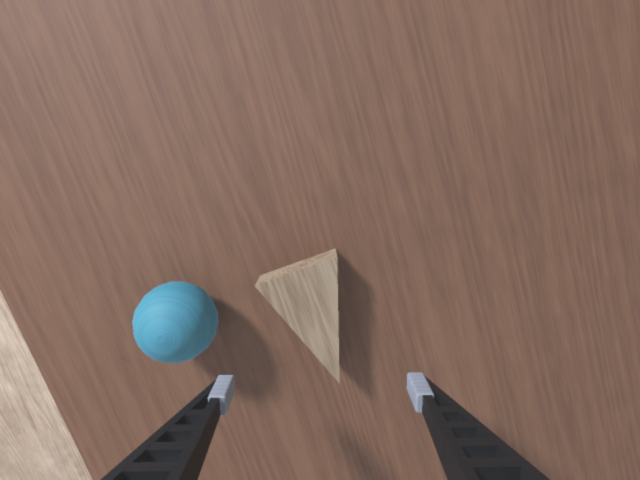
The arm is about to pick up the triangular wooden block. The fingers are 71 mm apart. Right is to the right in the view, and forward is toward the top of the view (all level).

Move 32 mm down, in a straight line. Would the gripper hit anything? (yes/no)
no
